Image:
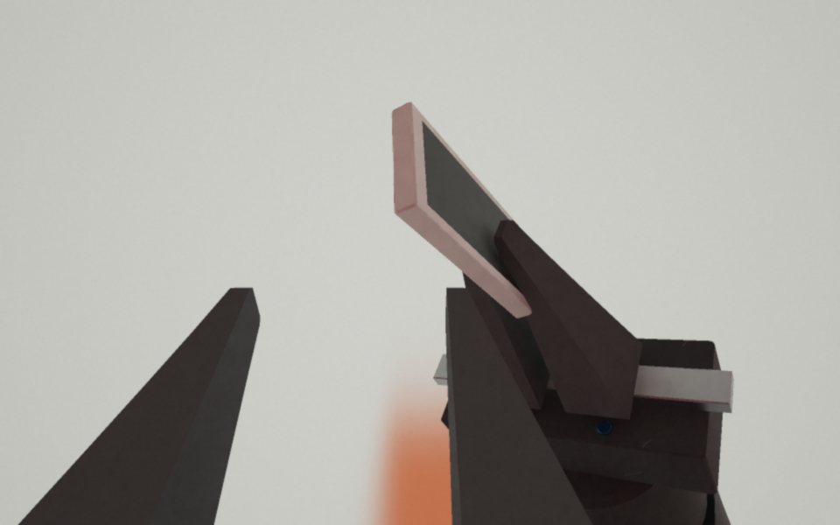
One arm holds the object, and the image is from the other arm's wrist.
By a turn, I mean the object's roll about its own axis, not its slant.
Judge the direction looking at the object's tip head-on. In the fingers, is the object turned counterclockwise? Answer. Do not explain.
Yes
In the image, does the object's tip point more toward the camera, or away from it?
Toward
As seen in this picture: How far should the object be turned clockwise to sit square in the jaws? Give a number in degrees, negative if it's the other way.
18
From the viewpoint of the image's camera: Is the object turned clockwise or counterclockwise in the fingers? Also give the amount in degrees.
Counterclockwise, 18 degrees
